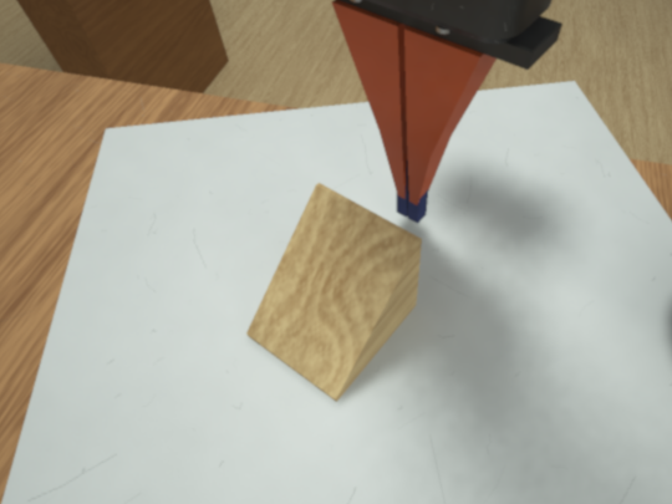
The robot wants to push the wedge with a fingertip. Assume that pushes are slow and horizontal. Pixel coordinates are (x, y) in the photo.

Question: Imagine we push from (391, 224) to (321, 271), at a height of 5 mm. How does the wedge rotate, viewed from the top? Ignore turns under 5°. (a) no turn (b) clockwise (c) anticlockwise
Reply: c
